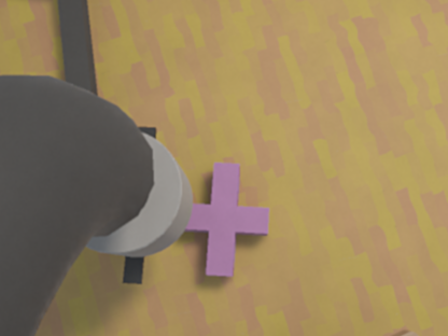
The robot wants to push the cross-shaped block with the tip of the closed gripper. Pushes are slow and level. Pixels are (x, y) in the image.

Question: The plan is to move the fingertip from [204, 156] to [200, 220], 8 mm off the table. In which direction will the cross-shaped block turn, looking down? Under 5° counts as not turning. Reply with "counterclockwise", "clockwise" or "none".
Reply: counterclockwise
